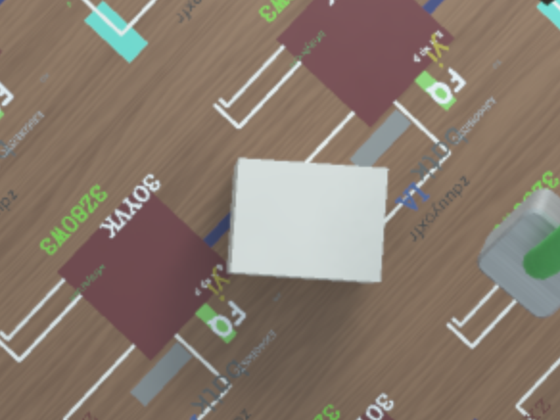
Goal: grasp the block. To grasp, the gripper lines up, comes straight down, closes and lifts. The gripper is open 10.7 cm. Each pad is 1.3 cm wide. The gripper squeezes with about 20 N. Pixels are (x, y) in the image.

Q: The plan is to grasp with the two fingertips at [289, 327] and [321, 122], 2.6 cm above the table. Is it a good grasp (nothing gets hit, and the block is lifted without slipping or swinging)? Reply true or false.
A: true
